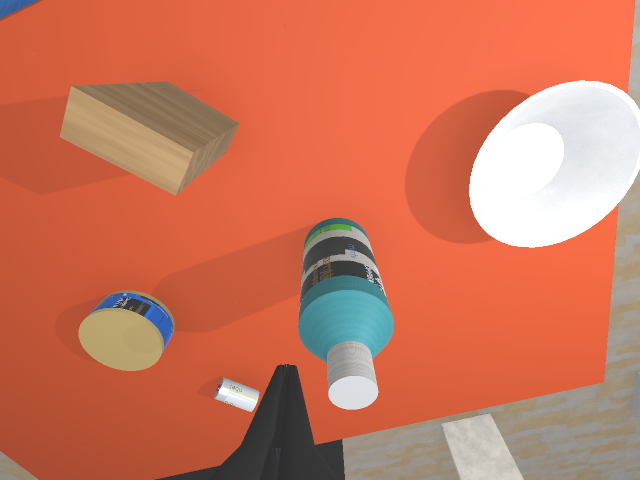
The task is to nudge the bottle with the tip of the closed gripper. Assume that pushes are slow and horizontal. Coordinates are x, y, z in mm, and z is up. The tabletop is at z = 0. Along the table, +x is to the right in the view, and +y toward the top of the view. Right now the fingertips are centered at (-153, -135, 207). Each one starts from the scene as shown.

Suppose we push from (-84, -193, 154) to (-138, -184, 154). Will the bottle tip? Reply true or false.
true

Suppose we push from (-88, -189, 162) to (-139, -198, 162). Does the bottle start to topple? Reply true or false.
true
